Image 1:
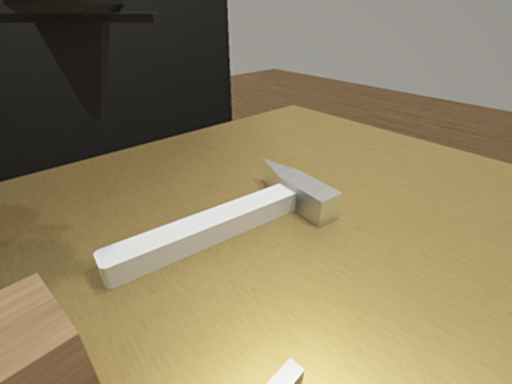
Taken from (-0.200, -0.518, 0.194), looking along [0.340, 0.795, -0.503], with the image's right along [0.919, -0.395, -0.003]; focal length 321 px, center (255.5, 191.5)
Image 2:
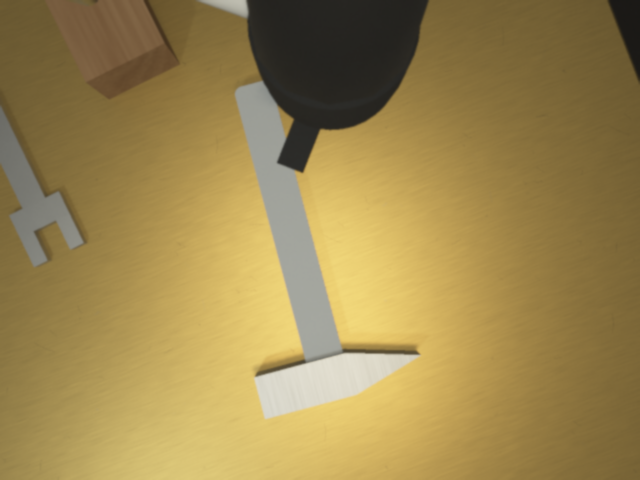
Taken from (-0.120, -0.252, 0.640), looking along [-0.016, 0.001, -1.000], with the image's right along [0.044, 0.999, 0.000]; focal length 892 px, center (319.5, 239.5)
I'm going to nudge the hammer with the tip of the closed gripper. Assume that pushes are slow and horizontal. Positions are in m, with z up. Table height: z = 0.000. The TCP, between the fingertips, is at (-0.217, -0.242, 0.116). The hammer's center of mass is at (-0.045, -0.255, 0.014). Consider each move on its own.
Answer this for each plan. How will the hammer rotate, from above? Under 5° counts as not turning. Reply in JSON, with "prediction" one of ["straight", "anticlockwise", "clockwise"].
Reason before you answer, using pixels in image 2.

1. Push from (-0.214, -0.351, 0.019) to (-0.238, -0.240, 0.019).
Center of mass: (320, 361)
Path: (171, 126) to (328, 84)
Looking along the push, its line passes 0.186 m left of the center of mass.
Pushing on the left turns it clockwise.
Answer: {"prediction": "clockwise"}

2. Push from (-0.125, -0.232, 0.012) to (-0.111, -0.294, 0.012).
Center of mass: (320, 361)
Path: (348, 245) to (260, 269)
Looking along the push, its line passes 0.073 m right of the center of mass.
Pushing on the right turns it counterclockwise.
Answer: {"prediction": "anticlockwise"}

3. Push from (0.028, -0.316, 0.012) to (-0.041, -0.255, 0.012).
Center of mass: (320, 361)
Path: (237, 468) to (319, 366)
Looking along the push, its line passes 0.002 m right of the center of mass.
The fingertip meets that side 54° from head-on, so it slides along it, and the force ends up left of the center of mass.
That turns it clockwise.
Answer: {"prediction": "clockwise"}
